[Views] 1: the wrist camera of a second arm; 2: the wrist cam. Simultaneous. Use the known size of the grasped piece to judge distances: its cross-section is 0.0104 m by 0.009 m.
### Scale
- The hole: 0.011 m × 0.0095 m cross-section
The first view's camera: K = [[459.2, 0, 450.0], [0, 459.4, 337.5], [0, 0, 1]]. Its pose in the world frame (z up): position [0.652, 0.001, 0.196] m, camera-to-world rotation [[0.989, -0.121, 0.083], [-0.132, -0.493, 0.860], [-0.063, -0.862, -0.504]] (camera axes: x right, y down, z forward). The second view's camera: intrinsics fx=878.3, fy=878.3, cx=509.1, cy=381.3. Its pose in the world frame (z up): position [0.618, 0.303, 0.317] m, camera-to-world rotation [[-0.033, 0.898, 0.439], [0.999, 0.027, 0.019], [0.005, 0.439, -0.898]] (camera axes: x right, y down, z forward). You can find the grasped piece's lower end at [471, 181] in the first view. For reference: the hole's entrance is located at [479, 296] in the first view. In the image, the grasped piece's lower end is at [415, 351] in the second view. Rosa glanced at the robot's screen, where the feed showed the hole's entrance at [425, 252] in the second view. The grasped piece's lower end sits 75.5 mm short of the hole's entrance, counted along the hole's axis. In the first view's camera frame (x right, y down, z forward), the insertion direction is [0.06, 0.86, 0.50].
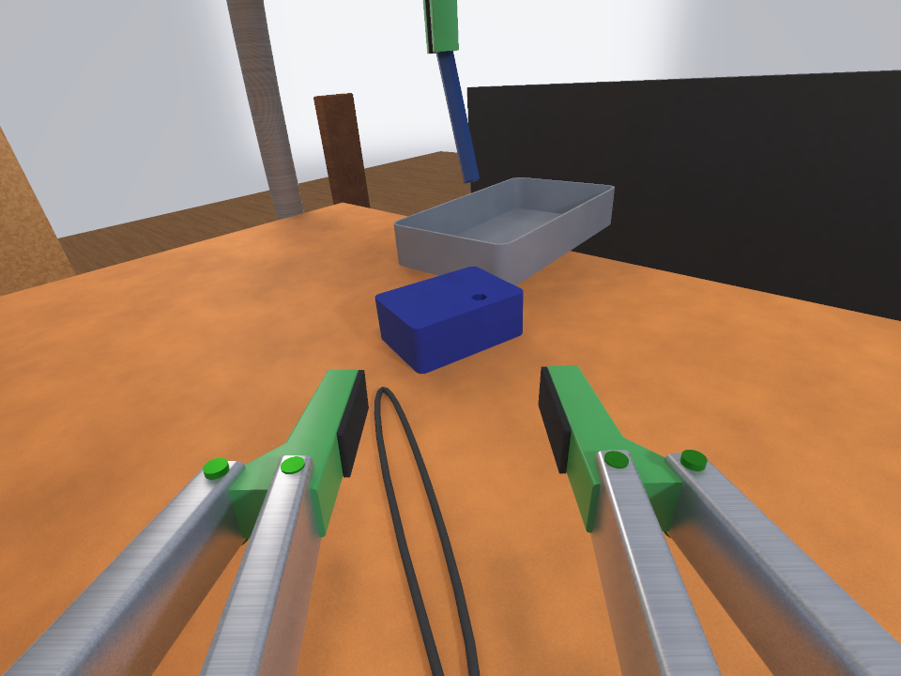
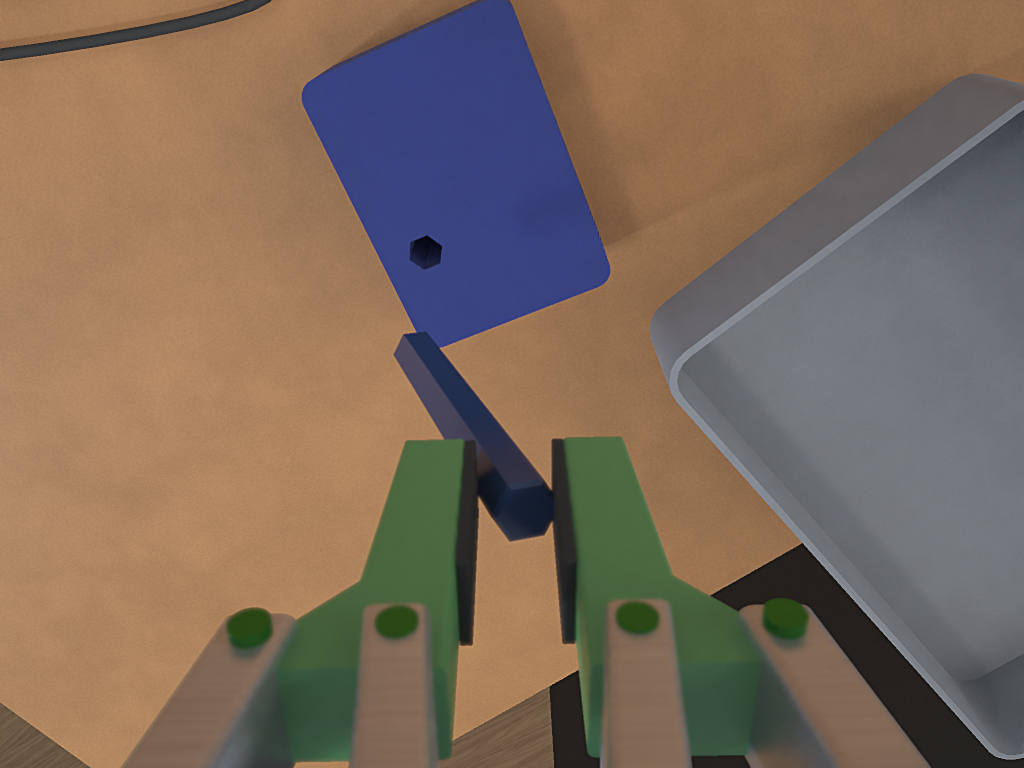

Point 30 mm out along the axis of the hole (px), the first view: [477, 255]
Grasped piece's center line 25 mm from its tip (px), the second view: [439, 385]
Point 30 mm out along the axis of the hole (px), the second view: [416, 286]
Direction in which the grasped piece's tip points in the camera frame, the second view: [-0.29, -0.31, 0.91]
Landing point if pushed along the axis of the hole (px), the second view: [438, 249]
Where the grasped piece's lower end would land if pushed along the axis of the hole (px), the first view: [476, 294]
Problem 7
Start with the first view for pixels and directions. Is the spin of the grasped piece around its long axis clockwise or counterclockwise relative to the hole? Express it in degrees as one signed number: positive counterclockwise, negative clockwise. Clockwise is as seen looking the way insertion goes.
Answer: -21
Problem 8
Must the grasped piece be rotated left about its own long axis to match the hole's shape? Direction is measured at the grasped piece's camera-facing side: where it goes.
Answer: No
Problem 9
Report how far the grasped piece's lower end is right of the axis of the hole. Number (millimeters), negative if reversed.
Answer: -1.9
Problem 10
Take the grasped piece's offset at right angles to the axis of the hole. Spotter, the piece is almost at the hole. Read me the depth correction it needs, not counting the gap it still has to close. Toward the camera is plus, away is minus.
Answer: +3.6 mm
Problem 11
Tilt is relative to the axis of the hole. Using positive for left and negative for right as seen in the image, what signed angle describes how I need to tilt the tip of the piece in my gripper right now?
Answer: 10°
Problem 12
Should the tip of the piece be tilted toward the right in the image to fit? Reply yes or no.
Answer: no
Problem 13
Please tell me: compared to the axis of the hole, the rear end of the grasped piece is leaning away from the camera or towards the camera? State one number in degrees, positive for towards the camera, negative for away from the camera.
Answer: -15
